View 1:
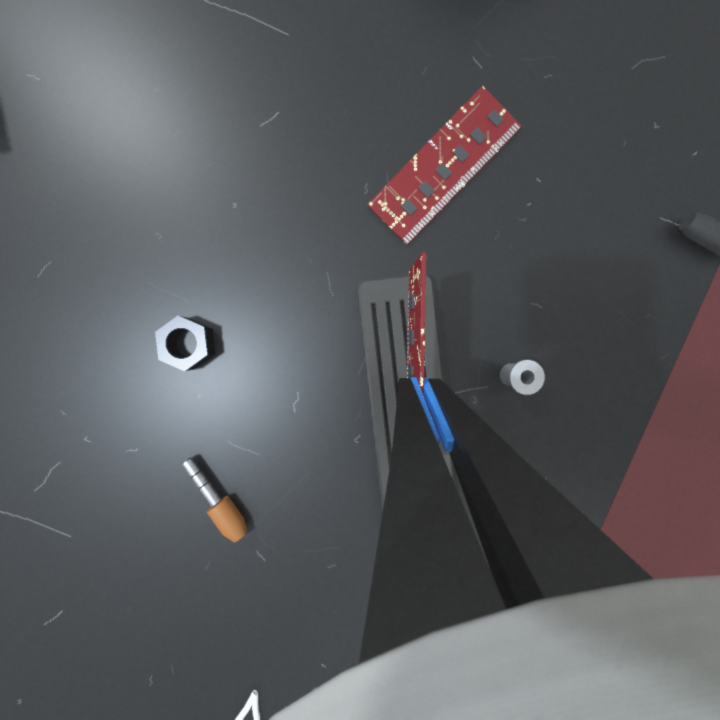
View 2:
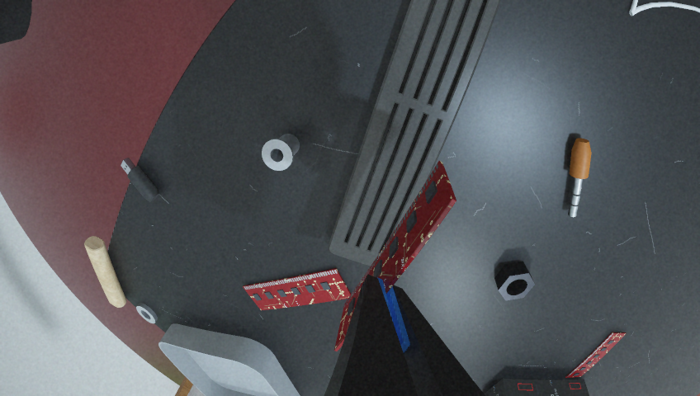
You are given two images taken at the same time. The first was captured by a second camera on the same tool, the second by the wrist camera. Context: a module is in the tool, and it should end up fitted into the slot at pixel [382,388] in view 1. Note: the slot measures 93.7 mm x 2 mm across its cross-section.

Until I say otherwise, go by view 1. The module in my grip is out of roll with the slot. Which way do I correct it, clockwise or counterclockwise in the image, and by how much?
Counterclockwise, by 7.2°.
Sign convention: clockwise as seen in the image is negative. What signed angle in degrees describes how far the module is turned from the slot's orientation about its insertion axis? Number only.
-7.2
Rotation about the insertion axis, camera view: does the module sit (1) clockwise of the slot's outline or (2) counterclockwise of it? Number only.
1
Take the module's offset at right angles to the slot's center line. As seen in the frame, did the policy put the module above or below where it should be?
Above
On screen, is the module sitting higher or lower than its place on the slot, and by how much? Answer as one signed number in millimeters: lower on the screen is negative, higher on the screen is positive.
+8 mm
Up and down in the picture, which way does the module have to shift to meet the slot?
Down
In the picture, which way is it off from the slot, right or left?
right
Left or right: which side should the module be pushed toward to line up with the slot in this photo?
left
